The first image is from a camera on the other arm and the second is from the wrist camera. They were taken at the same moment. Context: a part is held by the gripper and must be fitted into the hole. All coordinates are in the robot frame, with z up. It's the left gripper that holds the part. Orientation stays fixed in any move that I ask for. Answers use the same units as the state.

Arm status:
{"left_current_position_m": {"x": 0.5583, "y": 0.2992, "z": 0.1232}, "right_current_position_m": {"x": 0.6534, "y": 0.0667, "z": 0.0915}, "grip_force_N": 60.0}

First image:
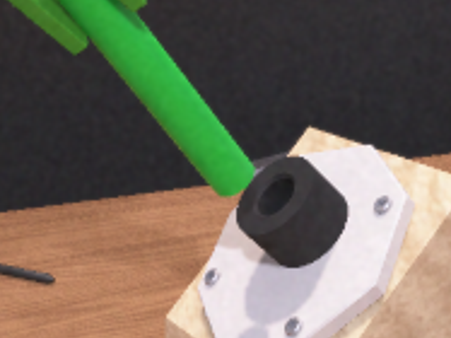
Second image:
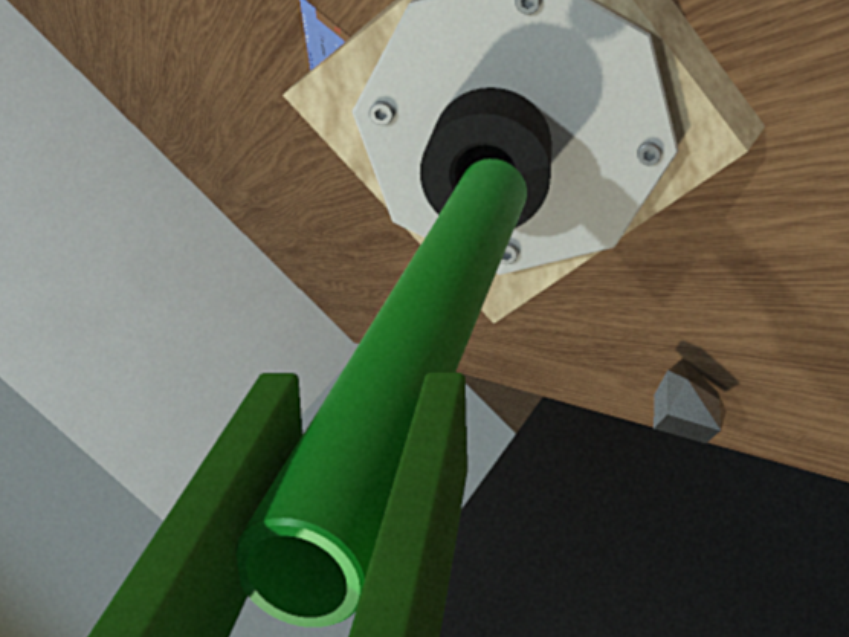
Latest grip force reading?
60.0 N

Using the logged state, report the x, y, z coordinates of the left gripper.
{"x": 0.5583, "y": 0.2992, "z": 0.1232}

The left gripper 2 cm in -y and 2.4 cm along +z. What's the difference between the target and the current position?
{"x": 0.0000, "y": -0.0200, "z": 0.0240}
